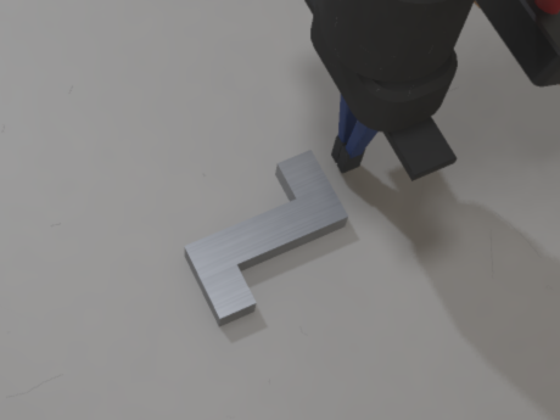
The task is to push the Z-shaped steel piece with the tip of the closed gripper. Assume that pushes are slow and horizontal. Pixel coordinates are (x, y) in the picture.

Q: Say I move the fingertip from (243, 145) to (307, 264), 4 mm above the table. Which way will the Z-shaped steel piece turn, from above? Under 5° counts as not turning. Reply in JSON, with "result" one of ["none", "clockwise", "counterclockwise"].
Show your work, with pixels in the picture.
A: In the picture, it goes mostly down.
The center of mass is at (266, 236).
The push's line passes right of the center of mass.
Pushing down, right of the center of mass, turns it clockwise.
Answer: {"result": "clockwise"}
